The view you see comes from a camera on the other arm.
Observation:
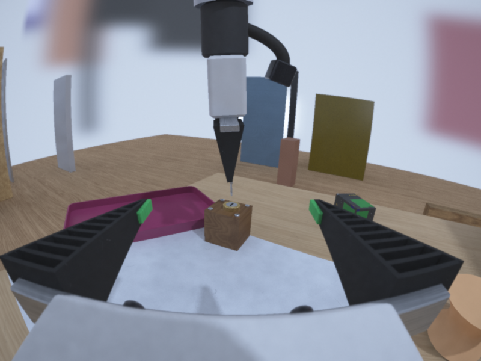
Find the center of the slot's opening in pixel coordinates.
x=231, y=204

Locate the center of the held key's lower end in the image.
x=231, y=195

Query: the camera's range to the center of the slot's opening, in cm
30.2 cm

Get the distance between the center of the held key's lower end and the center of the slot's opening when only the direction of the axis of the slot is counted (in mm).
10.7

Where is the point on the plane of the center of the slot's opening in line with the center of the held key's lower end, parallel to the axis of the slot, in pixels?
x=231, y=203
